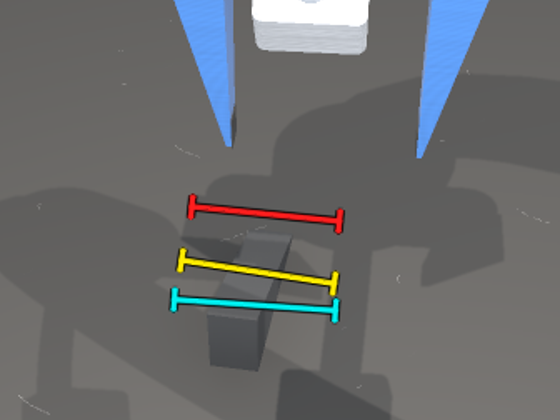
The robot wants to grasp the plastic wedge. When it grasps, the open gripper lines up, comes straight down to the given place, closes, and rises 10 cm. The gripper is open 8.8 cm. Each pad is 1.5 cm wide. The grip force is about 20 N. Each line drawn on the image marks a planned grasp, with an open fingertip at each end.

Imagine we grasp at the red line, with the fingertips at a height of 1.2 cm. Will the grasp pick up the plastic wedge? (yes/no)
no
